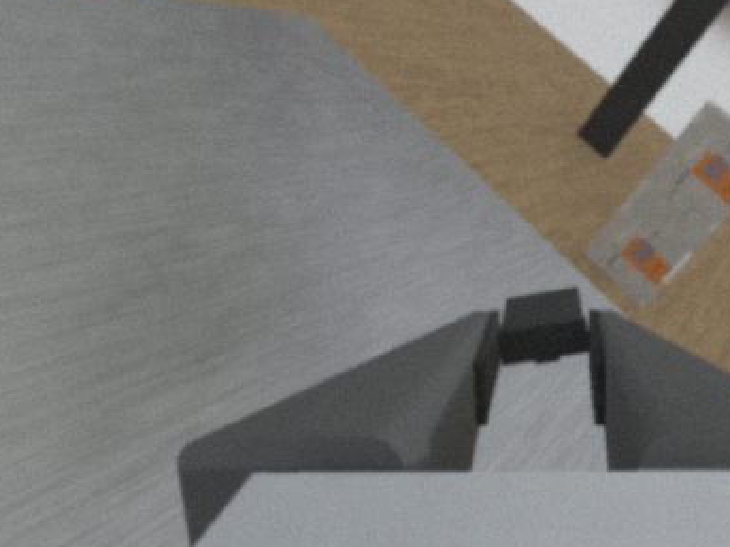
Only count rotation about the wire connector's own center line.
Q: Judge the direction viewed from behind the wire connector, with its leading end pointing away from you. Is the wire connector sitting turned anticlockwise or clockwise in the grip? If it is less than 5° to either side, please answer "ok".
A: Anticlockwise
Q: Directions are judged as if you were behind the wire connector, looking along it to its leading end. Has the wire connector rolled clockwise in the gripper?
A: No
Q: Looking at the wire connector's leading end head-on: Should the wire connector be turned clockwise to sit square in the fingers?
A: No
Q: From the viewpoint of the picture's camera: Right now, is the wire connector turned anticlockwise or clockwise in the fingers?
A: Anticlockwise
